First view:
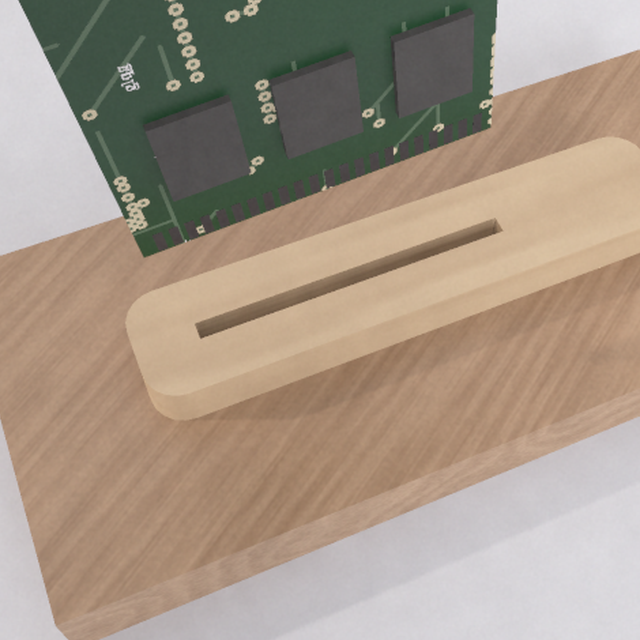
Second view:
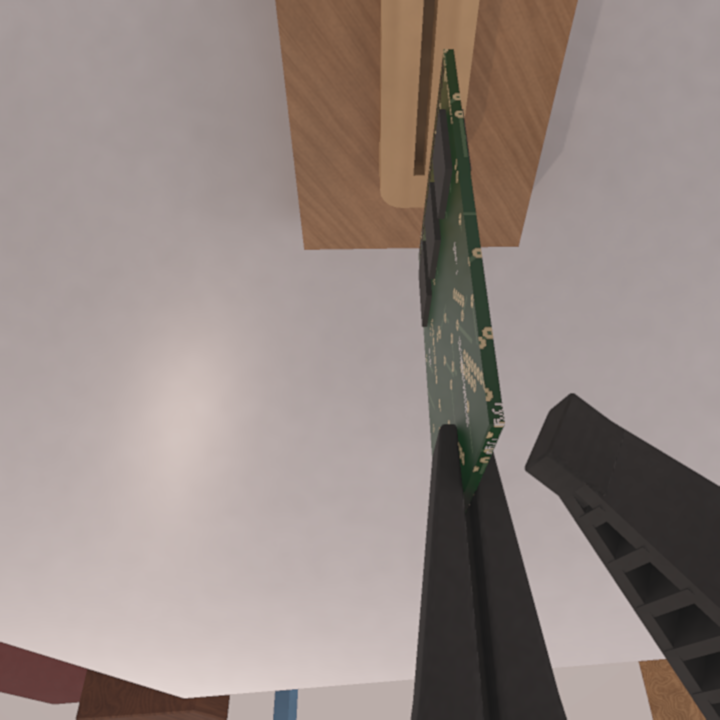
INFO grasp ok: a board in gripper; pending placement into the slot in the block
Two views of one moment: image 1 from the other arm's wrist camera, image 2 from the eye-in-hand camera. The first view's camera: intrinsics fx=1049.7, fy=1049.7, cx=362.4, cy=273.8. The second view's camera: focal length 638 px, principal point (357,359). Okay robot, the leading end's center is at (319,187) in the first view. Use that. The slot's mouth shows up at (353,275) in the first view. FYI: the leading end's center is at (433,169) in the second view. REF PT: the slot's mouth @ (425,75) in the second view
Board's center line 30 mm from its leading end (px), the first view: (287,16)
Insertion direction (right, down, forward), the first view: [-0.01, 0.54, 0.84]
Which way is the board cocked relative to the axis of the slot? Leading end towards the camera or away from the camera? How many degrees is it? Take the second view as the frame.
Towards, 5 deg
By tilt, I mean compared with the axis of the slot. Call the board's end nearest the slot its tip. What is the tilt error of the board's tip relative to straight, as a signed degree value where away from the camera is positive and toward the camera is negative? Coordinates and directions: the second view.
-5°
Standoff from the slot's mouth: 23.8 mm
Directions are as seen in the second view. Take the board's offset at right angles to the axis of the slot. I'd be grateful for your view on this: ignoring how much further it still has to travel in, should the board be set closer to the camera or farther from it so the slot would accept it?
closer
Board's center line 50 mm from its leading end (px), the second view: (455,414)
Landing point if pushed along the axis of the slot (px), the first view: (322,287)
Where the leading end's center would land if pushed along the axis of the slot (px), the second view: (424,98)
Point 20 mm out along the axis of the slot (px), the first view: (354,193)
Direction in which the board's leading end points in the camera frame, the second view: [0.00, -0.85, 0.53]
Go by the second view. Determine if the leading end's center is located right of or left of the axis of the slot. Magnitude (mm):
Left, 0.8 mm
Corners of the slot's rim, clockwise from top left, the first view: (194,323), (495,217), (503,231), (200,338)
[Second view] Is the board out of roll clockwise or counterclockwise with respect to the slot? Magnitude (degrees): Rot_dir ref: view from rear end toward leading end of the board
Clockwise, 1 deg
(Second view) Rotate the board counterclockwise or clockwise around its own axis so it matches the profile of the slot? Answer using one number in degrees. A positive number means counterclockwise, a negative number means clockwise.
1
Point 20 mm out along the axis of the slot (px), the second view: (433,133)
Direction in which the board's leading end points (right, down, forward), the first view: [0.07, 0.50, 0.86]
